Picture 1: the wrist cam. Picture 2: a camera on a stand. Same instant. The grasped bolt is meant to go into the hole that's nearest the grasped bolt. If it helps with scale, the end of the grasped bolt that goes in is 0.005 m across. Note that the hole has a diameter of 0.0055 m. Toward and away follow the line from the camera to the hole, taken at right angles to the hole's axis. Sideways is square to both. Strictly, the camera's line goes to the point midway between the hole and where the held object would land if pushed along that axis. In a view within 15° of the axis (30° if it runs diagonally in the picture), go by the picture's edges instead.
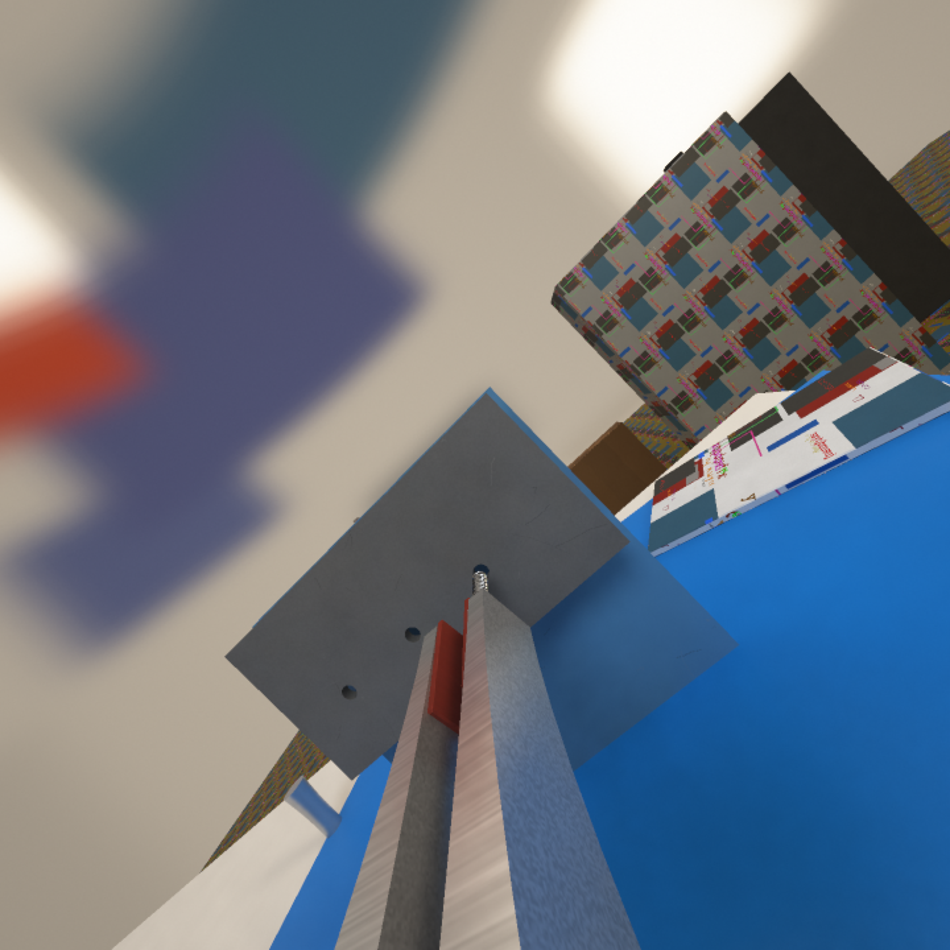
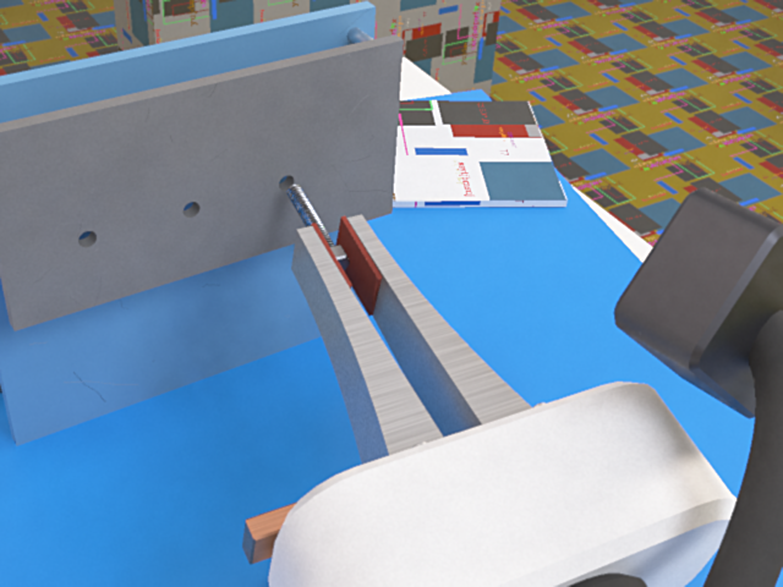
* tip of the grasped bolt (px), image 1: (479, 577)
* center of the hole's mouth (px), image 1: (481, 572)
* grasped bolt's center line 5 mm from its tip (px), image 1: (480, 587)
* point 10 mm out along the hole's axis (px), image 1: (478, 584)
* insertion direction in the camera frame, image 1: [0.09, -0.13, 0.99]
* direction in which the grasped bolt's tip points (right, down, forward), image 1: [0.00, -0.35, 0.94]
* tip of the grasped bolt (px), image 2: (293, 189)
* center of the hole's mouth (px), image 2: (286, 182)
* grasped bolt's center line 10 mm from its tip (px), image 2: (306, 211)
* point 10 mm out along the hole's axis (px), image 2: (302, 198)
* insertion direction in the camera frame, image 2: [-0.54, -0.54, 0.65]
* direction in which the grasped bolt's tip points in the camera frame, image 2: [-0.44, -0.72, 0.54]
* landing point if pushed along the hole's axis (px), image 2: (286, 182)
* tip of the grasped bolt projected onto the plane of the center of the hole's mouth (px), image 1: (481, 572)
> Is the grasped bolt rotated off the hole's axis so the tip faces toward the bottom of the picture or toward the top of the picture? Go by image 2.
up
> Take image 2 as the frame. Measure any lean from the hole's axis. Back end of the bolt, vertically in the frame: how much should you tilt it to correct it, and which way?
12°, up
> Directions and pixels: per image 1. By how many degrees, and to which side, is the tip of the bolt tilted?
7° to the left
